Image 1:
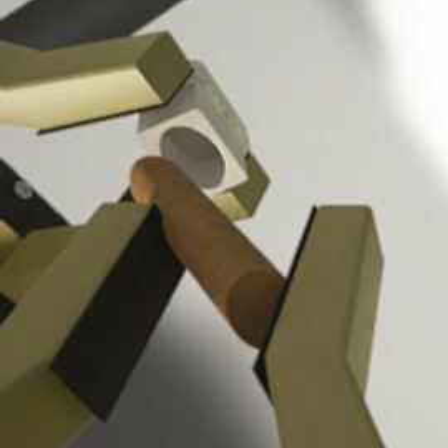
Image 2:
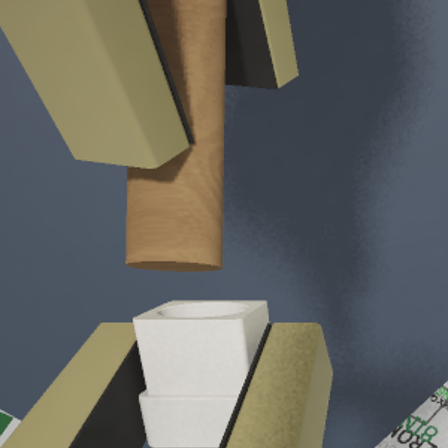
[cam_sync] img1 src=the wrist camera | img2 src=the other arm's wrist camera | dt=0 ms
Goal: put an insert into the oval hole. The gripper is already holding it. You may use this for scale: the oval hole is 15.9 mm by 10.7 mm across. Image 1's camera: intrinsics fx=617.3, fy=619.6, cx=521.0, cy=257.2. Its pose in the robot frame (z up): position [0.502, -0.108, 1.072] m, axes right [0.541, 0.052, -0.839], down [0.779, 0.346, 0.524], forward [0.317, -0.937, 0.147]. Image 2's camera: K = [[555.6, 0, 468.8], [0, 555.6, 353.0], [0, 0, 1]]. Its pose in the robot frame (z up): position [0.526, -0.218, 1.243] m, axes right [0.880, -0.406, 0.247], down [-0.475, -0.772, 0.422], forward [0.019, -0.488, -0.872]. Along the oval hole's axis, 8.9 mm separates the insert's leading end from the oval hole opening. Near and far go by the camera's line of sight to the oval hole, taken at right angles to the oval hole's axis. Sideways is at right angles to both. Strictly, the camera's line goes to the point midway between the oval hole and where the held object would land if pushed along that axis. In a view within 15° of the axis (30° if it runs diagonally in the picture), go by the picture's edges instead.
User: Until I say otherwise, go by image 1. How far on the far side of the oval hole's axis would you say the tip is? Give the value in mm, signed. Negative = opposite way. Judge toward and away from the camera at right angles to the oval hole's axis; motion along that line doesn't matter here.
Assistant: 2.9
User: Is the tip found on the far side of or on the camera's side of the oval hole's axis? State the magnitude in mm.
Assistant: far side, 2.9 mm
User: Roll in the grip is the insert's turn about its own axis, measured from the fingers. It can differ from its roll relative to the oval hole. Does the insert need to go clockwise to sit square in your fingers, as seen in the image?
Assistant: Yes
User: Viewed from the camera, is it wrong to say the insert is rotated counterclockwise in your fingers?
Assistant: No
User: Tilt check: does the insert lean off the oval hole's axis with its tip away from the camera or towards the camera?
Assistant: away
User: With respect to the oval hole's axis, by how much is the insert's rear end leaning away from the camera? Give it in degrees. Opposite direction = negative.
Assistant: -11
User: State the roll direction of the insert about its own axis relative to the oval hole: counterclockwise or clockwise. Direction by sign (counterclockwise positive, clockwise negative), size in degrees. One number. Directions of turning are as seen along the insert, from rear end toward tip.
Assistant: -6
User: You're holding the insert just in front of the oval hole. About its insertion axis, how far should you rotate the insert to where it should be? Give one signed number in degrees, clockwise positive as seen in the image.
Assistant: -6°
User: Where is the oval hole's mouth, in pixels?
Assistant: [194, 158]
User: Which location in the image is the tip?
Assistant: [163, 190]
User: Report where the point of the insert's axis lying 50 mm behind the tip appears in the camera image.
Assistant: [263, 307]
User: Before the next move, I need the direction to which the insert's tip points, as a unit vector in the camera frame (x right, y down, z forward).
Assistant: [-0.66, -0.42, 0.62]
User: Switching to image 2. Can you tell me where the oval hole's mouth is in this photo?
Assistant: [203, 309]
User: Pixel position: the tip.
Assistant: [174, 266]
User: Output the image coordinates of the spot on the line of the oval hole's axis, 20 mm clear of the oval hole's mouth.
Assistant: [185, 195]
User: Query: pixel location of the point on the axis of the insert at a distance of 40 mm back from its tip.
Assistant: [178, 28]
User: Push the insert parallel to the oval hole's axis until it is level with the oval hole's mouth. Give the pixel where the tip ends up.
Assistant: [183, 318]
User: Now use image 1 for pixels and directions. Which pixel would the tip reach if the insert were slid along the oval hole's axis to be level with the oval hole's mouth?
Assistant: [164, 168]
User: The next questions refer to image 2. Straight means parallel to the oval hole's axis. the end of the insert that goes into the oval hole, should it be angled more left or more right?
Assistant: right
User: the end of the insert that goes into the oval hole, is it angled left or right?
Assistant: left
